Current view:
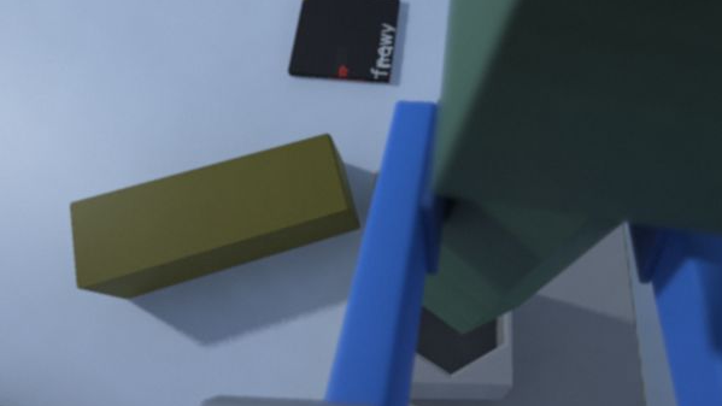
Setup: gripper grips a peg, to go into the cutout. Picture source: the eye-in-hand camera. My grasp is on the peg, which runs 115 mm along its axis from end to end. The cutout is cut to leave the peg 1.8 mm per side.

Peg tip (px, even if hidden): (465, 270)
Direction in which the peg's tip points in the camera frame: [-0.25, 0.48, 0.84]

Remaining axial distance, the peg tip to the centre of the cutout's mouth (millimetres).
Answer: Can't tell exactly from nearly end-on: roughly 27 to 45 mm. A side view would settle it.
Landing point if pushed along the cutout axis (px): (460, 306)
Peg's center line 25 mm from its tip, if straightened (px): (469, 231)

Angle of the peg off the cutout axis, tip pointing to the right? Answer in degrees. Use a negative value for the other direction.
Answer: -11

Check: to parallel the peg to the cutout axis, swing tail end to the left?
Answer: Yes

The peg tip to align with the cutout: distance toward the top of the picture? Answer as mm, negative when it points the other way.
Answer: -1.3

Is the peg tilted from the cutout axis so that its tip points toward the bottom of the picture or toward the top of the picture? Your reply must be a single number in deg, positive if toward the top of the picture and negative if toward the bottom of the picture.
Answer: -1

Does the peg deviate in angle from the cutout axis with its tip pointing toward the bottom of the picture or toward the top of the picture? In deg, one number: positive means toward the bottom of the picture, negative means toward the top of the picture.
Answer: +1

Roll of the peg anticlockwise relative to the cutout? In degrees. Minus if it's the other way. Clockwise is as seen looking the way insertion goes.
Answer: -2

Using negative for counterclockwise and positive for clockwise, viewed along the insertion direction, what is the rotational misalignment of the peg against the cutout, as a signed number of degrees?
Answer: +2°
